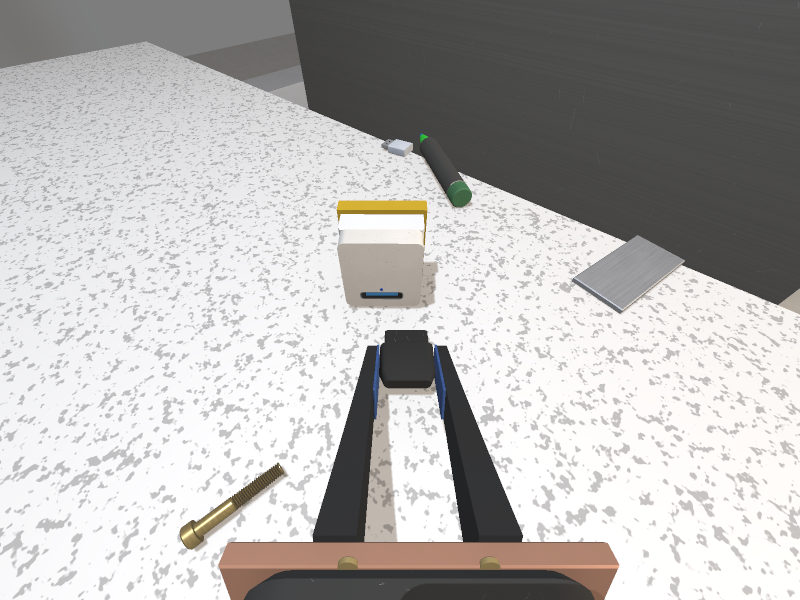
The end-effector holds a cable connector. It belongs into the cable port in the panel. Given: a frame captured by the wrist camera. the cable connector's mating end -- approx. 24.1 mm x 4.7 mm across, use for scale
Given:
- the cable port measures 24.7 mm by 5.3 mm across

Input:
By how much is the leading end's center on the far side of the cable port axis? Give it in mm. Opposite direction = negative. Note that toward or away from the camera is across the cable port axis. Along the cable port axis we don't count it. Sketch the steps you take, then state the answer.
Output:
Leading end at (406, 332), cable port at (381, 295)
Gap along the axis ≈ 23.2 mm
Pushed straight in, it lands at (405, 301)
Its miss has a component of 5.9 px farther from the camera
Scale that way ≈ 1.09 px/mm
Offset = 5.9 / 1.09 = 5.4 mm
Final answer: +5.4
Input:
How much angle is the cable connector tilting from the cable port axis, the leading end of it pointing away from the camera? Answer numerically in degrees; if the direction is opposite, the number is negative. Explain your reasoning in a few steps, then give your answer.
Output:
If it were straight, the cable connector would be seen about 54° from end-on
It's seen about 47° from end-on
Its rear end leans 54 - 47 = 7° closer to the camera, so its leading end points farther from the camera
Final answer: +7
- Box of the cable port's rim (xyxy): [361, 292, 402, 298]
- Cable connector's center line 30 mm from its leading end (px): (407, 376)
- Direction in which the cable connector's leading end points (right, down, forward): [0.00, -0.66, 0.75]
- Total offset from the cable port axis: 15.6 mm
